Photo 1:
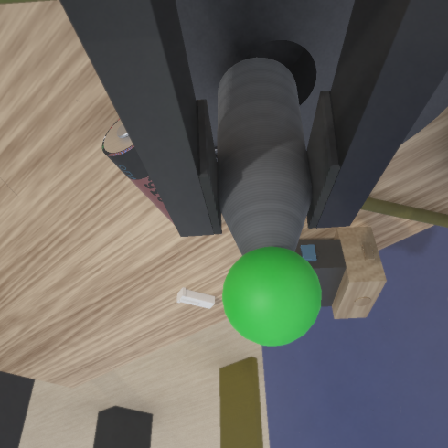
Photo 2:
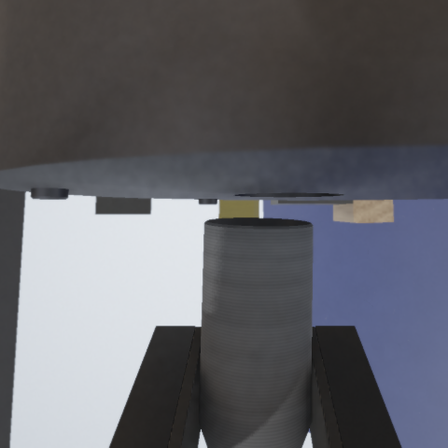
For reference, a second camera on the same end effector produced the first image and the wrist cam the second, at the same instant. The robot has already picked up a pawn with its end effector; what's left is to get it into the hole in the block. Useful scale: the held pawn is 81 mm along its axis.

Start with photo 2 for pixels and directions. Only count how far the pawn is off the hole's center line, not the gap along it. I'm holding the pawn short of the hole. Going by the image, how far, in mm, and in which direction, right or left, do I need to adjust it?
6.8 mm, right

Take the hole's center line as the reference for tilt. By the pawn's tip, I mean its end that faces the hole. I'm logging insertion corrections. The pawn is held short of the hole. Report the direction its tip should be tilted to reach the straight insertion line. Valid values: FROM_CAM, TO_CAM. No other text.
FROM_CAM

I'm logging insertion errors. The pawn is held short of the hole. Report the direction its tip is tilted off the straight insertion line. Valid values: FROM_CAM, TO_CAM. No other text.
TO_CAM

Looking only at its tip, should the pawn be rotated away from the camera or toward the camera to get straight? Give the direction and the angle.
Away from the camera, 3°
